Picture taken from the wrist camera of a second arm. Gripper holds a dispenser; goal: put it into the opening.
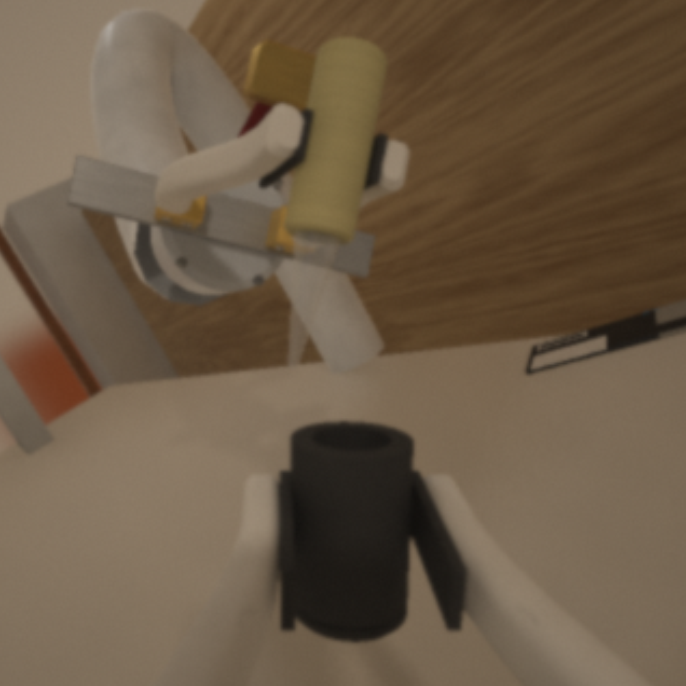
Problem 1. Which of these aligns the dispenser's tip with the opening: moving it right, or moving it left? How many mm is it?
13.3 mm right

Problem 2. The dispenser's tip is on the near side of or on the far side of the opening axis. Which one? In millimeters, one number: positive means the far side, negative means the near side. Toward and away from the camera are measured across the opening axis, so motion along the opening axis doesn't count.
25.0

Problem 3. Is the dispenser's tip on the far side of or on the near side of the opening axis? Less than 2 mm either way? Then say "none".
Far side

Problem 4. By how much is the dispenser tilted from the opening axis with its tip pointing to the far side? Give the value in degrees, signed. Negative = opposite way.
-10

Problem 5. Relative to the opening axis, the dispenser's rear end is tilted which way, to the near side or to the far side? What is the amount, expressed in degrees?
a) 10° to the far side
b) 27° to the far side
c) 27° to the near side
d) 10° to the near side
a

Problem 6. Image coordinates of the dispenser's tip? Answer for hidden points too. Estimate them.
(292, 368)

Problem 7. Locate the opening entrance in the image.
(351, 438)

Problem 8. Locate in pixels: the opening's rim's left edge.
(311, 437)

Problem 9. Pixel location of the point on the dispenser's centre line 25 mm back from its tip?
(311, 268)

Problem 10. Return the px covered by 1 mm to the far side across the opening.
1.5

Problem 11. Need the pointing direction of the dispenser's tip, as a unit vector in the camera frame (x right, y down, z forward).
[-0.19, 0.98, -0.01]

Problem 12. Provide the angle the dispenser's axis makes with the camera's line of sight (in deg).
89

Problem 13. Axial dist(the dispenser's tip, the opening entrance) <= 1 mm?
No

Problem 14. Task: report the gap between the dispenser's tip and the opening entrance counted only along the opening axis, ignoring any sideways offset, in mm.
9.5

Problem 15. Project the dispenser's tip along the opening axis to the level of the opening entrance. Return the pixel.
(292, 406)
